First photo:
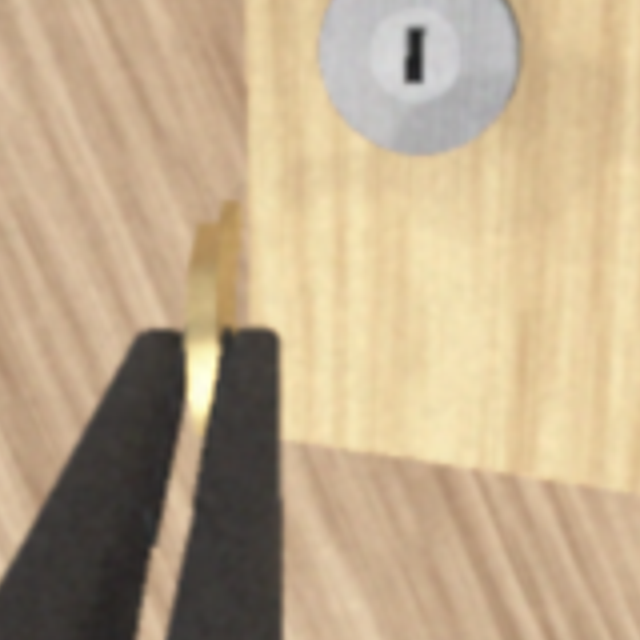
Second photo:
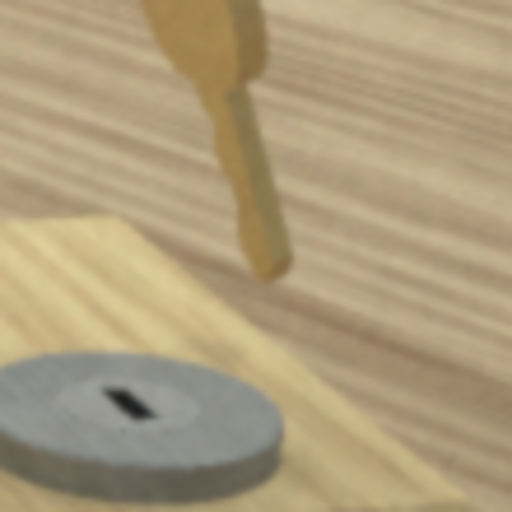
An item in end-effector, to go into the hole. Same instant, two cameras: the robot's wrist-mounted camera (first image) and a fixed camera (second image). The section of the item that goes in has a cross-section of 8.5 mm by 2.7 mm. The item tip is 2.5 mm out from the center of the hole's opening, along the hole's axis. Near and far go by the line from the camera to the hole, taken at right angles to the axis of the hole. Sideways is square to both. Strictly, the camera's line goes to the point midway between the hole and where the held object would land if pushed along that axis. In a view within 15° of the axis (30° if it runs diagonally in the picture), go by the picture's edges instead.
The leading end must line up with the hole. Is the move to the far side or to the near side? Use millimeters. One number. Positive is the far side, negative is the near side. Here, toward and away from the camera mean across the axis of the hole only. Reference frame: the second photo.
-38
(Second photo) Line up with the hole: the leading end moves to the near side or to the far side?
Near side
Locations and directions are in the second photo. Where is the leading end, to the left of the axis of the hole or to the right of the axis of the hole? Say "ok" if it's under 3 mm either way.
Right
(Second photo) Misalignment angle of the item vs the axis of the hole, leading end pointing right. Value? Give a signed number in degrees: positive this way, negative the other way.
+20
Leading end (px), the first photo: (234, 217)
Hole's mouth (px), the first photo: (414, 55)
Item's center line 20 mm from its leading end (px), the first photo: (224, 271)
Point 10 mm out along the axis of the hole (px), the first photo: (397, 63)
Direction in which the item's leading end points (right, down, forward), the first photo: [-0.02, -0.40, 0.92]
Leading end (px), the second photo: (273, 276)
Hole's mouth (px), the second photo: (129, 404)
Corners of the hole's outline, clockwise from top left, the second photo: (98, 389), (126, 388), (160, 419), (132, 421)
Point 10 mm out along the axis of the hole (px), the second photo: (138, 311)
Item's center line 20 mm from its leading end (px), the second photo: (227, 109)
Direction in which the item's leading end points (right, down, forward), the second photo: [0.27, 0.93, 0.25]
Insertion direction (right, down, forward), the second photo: [-0.08, 0.96, 0.28]
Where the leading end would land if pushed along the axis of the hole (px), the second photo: (271, 297)
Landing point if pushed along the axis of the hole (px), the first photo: (240, 213)
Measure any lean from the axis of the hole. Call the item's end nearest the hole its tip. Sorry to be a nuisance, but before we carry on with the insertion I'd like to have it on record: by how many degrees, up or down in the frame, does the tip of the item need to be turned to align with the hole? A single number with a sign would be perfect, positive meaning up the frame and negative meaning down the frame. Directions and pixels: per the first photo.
-17°
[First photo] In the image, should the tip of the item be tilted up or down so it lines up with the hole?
down
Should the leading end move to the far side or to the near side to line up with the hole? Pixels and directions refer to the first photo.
Near side
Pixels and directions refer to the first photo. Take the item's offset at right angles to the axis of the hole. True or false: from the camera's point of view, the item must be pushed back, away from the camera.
False
